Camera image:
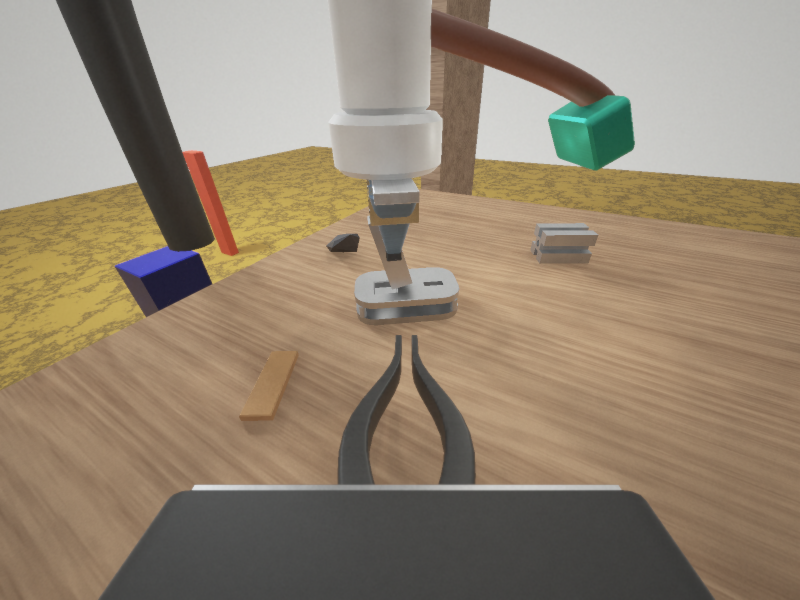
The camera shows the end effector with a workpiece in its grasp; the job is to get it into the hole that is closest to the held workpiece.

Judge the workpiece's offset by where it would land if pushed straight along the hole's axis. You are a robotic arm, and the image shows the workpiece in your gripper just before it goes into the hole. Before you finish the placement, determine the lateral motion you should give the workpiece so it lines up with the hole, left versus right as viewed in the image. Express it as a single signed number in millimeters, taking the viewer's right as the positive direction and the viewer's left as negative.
-12 mm

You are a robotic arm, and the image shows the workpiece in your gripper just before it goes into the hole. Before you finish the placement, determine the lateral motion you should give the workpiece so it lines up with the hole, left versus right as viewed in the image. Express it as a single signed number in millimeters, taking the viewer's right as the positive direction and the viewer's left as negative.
-12 mm

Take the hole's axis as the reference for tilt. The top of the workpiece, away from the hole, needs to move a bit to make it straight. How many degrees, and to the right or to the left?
14° to the right
